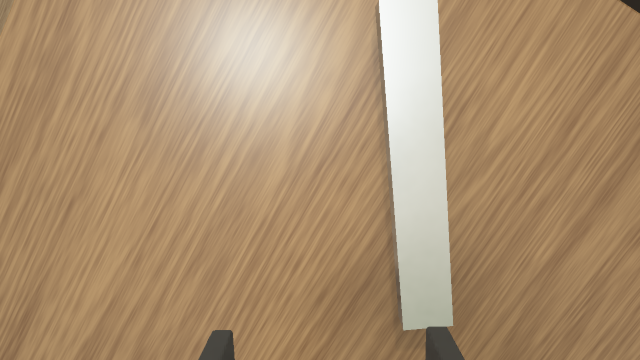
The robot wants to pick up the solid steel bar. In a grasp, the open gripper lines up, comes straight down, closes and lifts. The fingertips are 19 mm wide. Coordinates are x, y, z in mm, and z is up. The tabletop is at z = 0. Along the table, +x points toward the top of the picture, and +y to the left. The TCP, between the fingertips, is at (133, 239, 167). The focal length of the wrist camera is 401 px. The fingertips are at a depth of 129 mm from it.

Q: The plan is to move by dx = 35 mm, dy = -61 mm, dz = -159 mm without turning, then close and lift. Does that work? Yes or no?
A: Yes
